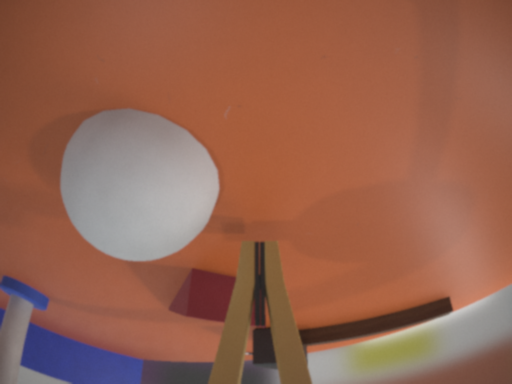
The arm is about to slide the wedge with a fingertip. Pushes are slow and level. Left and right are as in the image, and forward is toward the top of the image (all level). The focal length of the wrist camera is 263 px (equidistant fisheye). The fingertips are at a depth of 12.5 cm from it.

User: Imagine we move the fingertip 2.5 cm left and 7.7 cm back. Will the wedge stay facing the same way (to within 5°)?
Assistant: Yes

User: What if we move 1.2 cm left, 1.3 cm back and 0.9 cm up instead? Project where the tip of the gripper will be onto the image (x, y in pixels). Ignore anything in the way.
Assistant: (235, 275)

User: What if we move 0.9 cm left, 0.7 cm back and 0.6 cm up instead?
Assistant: (240, 266)

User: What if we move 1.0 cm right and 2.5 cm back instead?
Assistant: (277, 269)

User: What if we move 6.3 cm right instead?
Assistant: (380, 244)
